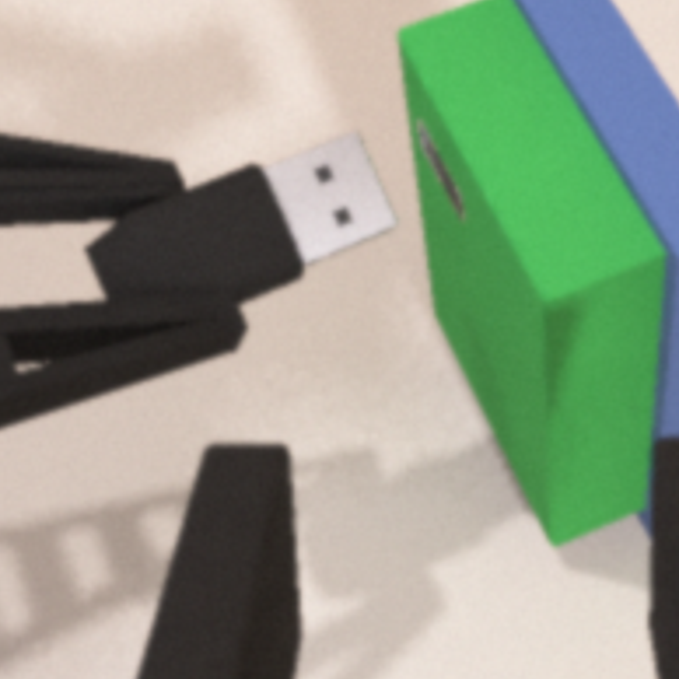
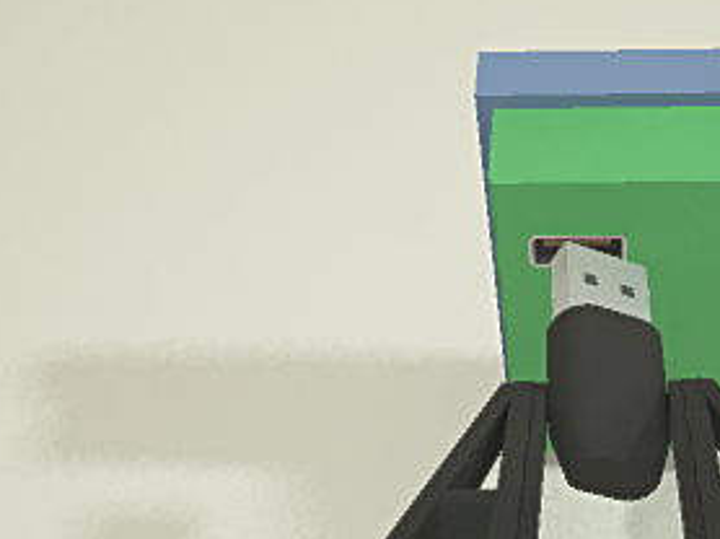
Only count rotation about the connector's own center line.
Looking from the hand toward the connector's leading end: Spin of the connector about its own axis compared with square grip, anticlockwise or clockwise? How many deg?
Clockwise, 29 degrees
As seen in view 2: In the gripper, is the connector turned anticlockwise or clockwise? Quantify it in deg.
Clockwise, 29 degrees
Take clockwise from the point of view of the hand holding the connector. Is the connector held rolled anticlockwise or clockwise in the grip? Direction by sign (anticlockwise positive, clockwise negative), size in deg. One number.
-29
